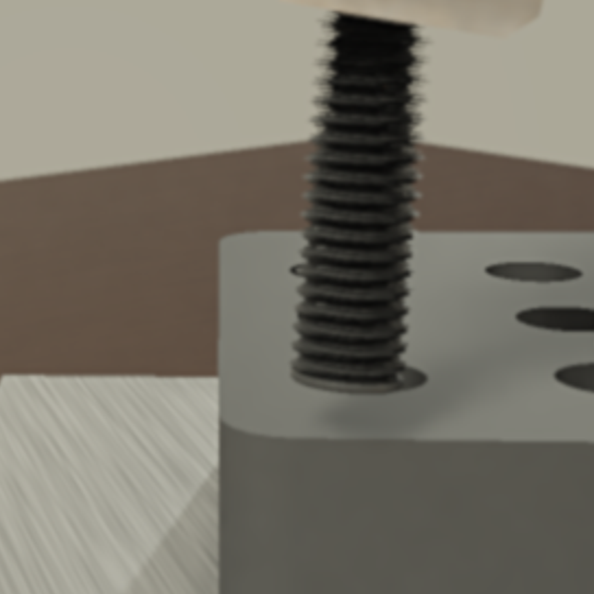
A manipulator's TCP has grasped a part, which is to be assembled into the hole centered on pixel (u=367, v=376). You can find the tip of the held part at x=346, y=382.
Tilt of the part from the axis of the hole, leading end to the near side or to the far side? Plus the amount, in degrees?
near side, 4°
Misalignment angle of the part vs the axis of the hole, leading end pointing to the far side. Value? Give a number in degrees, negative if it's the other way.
-4
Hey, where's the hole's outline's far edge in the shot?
x=367, y=360
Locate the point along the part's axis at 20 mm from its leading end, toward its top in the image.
x=369, y=87
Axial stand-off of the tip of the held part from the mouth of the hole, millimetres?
3.7 mm
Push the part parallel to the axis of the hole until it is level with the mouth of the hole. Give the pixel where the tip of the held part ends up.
x=345, y=435
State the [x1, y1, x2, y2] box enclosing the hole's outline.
[307, 360, 427, 393]
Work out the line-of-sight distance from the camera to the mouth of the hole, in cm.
14.0 cm
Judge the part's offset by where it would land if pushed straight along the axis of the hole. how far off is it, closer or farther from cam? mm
closer, 14.9 mm
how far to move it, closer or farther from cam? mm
farther, 14.9 mm
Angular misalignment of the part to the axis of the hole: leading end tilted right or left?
left
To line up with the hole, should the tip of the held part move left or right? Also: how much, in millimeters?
right, 1.5 mm
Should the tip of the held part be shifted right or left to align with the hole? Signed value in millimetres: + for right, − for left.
1.5
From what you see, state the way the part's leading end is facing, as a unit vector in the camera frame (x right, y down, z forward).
[-0.06, 0.99, 0.11]
